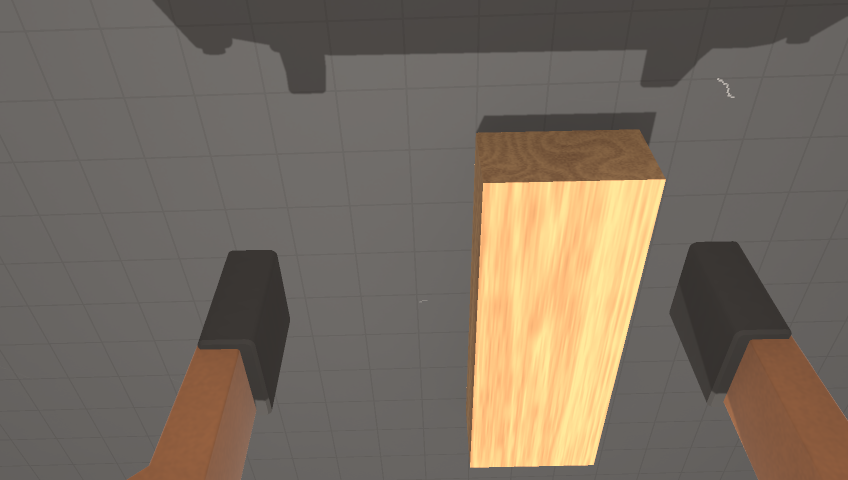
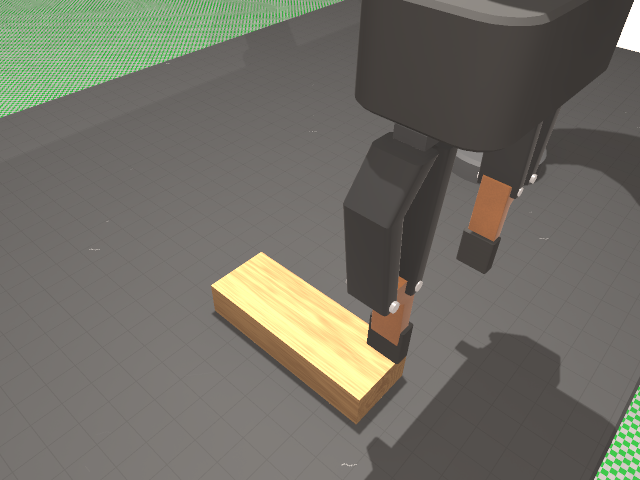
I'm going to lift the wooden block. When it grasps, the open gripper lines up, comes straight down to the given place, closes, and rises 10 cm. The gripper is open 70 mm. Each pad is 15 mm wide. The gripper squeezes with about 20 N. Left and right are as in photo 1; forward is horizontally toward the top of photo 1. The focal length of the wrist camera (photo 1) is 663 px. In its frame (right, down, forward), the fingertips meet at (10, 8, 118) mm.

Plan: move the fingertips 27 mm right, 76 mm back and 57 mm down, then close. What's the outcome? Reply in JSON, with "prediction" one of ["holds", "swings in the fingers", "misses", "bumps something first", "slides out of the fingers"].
{"prediction": "holds"}
